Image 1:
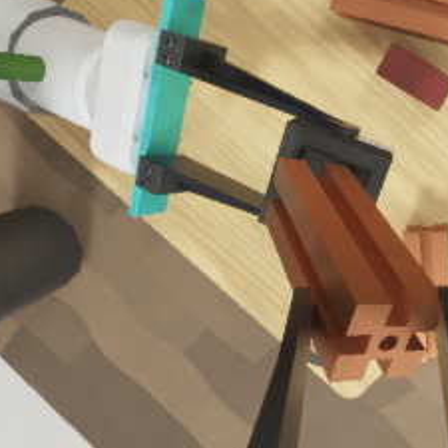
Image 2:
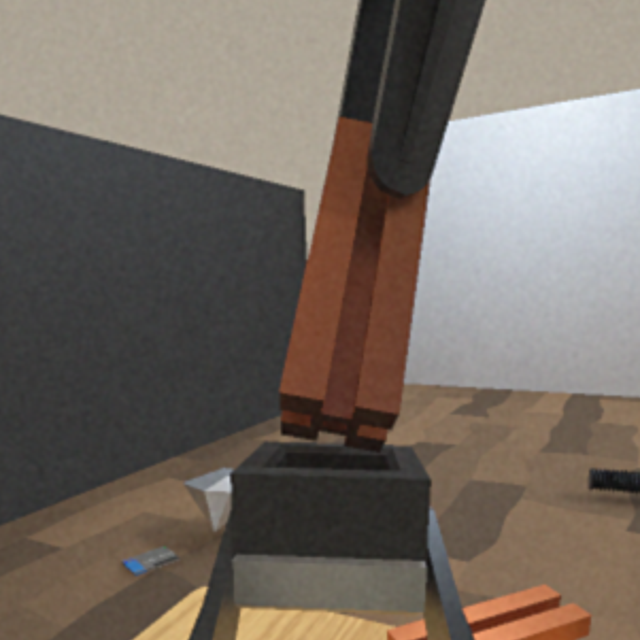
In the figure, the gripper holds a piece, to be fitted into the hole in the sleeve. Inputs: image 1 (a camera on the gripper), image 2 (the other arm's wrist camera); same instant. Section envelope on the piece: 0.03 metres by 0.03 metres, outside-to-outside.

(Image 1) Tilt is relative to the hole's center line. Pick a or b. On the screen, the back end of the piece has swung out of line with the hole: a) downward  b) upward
a
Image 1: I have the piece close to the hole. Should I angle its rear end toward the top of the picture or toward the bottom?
Top
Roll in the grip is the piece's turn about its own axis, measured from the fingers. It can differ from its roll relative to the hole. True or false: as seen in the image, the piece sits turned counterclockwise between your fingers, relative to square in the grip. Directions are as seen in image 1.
False
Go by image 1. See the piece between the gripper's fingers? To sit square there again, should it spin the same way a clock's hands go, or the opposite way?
It should spin the opposite way to a clock's hands, by 19°.
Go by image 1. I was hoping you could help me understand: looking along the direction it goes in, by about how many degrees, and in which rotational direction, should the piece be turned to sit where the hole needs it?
4° clockwise
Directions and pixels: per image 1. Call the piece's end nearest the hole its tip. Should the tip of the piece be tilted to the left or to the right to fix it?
The tip should be tilted to the right.
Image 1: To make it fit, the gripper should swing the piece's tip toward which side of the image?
Right
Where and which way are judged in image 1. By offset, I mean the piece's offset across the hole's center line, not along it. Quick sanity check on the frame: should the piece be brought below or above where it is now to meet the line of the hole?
Below
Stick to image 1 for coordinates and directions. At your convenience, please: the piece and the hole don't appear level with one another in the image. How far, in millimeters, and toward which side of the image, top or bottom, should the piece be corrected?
Toward the bottom, 1.9 mm
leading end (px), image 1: [305, 193]
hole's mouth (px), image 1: [322, 192]
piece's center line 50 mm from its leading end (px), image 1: [343, 261]
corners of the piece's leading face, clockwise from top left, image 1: [279, 157], [346, 165], [328, 224], [264, 220]
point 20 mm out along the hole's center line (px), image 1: [315, 203]
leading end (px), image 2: [334, 425]
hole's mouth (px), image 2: [334, 456]
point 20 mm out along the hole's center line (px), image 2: [335, 386]
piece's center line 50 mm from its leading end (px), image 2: [361, 273]
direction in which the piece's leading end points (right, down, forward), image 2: [-0.16, 0.93, -0.32]
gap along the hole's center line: 9.7 mm
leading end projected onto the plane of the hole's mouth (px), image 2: [333, 460]
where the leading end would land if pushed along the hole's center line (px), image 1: [309, 188]
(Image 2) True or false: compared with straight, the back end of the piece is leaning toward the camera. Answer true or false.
false
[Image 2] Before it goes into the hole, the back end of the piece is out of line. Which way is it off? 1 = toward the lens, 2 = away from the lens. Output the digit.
2
